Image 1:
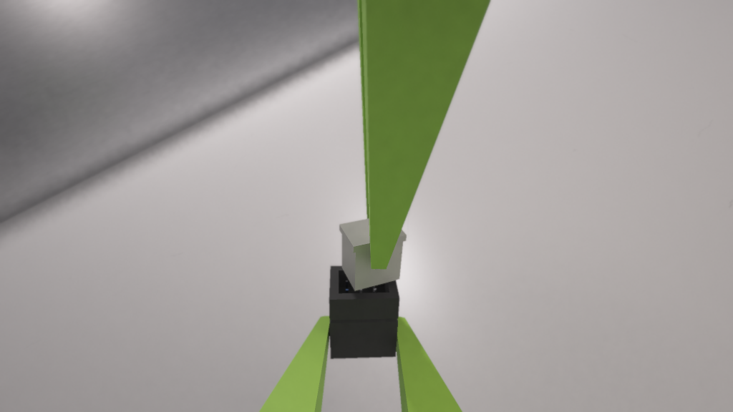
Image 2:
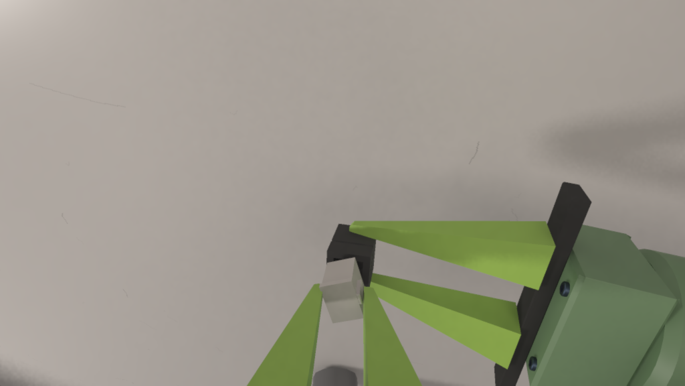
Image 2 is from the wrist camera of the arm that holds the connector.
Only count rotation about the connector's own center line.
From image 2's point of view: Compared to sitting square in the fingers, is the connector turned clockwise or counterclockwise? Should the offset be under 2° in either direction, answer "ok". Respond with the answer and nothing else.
counterclockwise
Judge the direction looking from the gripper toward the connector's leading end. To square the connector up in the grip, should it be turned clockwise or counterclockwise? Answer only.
clockwise
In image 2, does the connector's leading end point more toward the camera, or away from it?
away
